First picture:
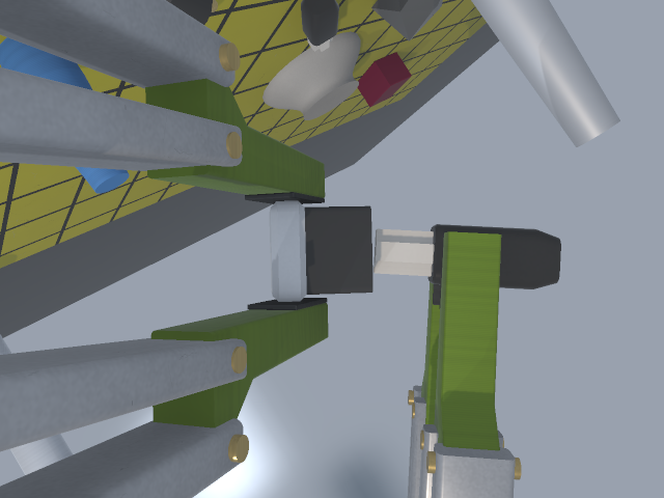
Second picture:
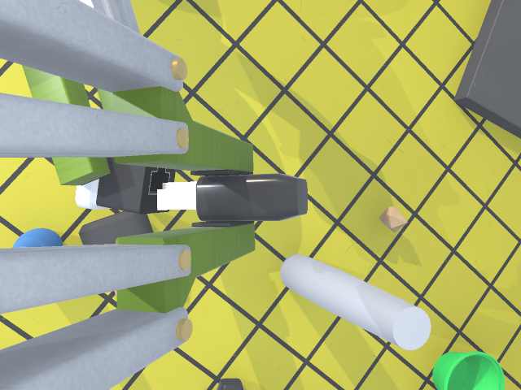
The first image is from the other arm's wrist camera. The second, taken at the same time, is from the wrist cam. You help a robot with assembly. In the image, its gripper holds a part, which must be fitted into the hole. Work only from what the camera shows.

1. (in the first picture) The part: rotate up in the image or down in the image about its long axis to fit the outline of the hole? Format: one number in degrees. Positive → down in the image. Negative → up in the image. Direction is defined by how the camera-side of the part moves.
0

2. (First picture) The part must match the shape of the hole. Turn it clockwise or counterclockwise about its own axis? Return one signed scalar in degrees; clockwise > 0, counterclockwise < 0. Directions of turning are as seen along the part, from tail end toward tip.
0

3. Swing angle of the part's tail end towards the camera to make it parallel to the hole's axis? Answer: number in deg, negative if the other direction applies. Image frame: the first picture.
-10

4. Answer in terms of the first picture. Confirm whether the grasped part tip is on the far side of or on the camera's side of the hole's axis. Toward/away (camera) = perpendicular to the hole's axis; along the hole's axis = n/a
Far side

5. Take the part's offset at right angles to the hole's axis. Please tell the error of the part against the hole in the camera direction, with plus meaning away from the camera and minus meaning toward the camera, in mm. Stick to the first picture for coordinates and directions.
+4.9 mm

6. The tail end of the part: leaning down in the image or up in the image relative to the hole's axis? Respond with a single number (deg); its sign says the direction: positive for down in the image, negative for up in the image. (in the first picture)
4

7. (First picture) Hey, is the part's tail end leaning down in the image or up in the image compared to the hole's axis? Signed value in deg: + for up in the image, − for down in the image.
-4
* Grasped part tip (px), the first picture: [374, 251]
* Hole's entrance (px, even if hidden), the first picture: [364, 249]
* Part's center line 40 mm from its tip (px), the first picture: [527, 259]
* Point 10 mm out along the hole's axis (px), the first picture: [402, 248]
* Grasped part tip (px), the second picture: [166, 199]
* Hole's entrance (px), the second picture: [159, 183]
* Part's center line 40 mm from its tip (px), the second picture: [281, 197]
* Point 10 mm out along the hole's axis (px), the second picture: [186, 187]
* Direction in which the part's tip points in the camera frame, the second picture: [-0.94, 0.02, 0.35]
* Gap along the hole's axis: 3.6 mm
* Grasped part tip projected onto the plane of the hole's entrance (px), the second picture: [156, 197]
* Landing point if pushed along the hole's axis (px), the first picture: [361, 251]
